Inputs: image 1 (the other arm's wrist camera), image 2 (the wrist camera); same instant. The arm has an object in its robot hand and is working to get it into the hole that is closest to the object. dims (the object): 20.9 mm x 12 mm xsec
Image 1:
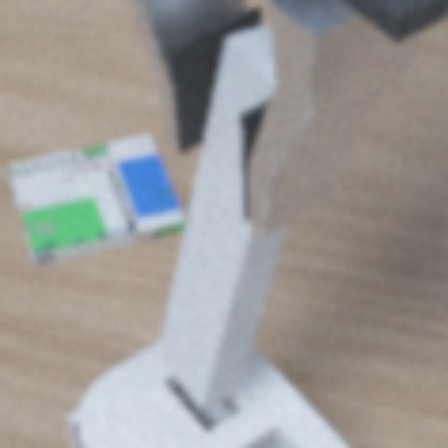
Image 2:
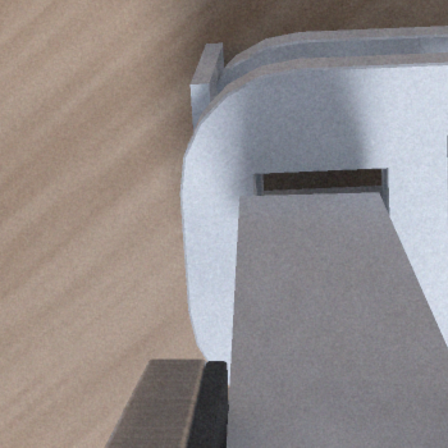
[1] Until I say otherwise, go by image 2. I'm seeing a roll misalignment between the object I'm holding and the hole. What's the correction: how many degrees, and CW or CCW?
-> 2° CCW

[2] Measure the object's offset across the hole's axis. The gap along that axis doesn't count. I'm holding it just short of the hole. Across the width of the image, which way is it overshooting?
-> To the left.

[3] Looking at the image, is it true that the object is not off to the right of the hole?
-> Yes

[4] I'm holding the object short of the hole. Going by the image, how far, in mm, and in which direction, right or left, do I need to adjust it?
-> 2 mm, right

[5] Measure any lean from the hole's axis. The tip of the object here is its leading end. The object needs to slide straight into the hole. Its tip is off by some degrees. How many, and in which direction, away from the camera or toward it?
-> 7 degrees, away from the camera.

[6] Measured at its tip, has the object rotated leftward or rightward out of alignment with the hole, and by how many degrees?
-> Leftward, 3°

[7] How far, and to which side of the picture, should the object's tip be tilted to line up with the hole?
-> 3° to the right
